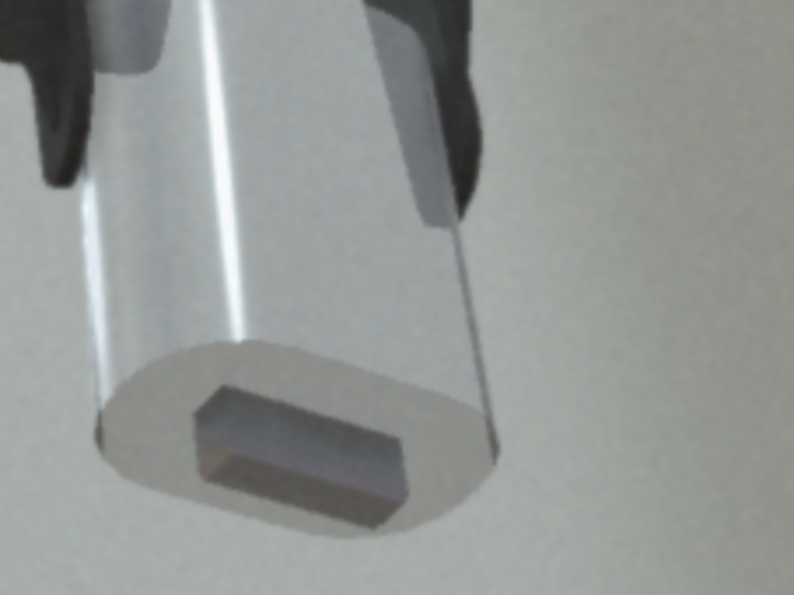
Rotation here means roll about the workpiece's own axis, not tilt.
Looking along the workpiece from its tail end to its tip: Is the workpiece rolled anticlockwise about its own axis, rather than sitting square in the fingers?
Yes
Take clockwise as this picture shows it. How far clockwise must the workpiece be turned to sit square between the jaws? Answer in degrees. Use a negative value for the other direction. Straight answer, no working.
-17
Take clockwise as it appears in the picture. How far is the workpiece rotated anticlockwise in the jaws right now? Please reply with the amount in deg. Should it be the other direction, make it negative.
-17
